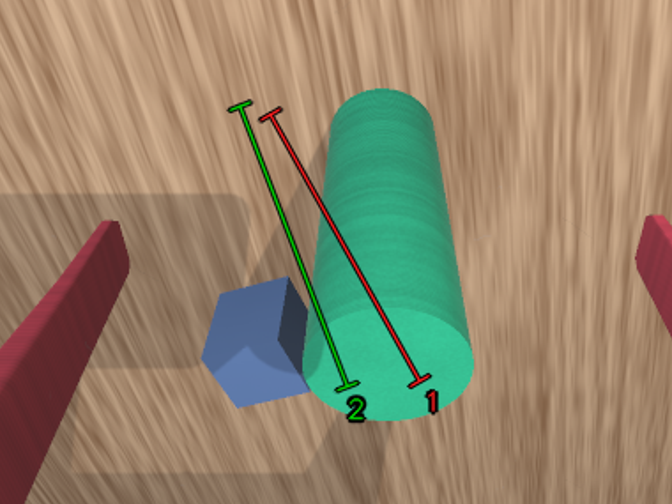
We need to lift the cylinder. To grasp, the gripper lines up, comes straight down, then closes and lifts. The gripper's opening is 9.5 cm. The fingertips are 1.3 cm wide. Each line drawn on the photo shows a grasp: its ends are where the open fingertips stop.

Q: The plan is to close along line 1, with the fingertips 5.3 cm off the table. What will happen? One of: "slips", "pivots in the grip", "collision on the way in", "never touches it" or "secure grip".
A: secure grip
